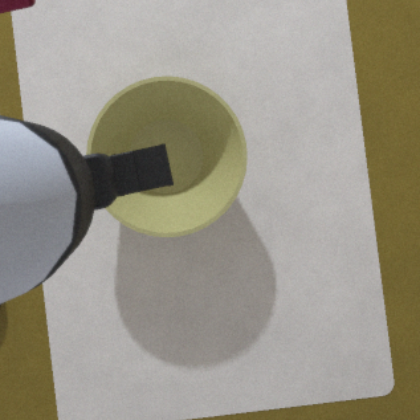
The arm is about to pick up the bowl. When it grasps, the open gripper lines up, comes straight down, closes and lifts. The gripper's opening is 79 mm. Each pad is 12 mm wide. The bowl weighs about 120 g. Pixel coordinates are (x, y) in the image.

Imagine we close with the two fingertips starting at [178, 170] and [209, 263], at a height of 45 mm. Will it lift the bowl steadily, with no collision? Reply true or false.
false
